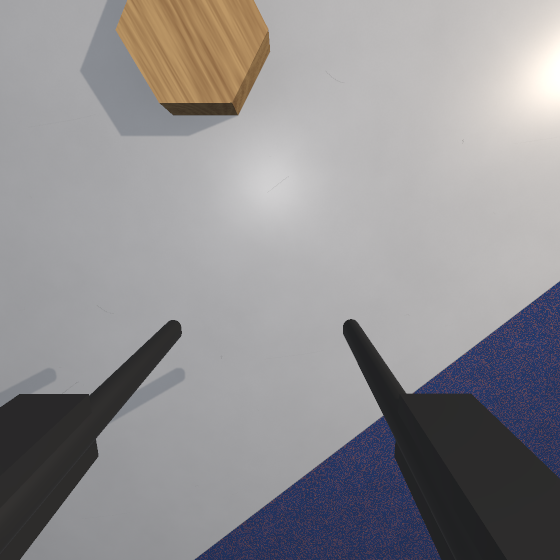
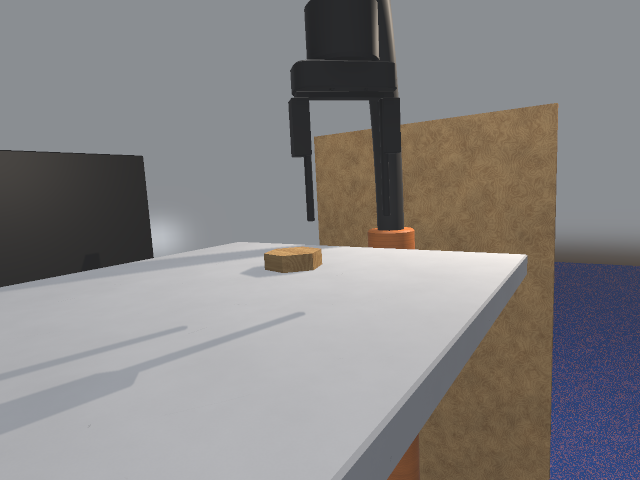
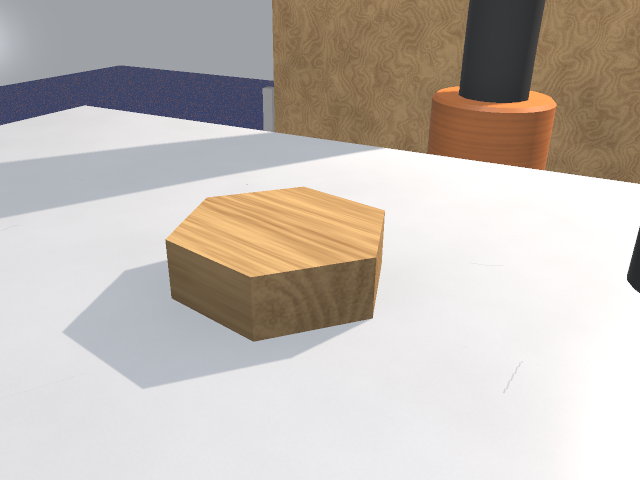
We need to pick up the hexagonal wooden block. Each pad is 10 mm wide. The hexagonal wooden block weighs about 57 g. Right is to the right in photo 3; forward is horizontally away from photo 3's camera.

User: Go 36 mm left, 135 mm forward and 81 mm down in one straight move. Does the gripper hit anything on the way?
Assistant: Yes
